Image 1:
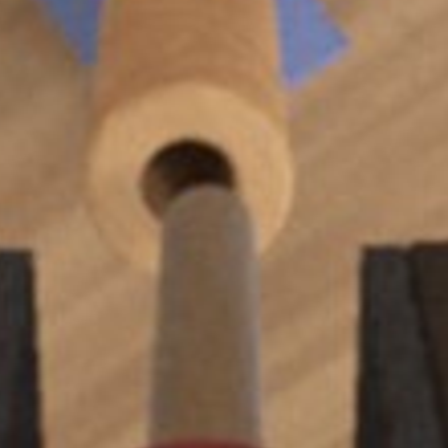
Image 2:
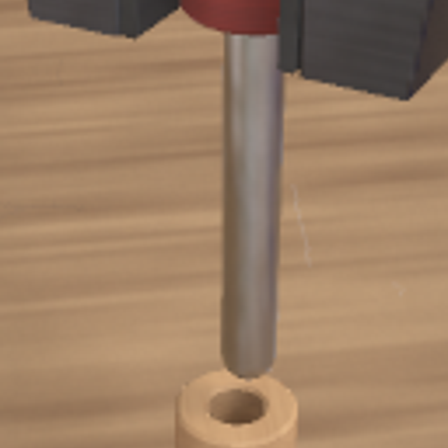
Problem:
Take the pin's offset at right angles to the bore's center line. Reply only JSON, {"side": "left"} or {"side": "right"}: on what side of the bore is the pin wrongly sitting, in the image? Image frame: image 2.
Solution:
{"side": "right"}

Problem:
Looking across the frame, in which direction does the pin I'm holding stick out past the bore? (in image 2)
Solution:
To the right.
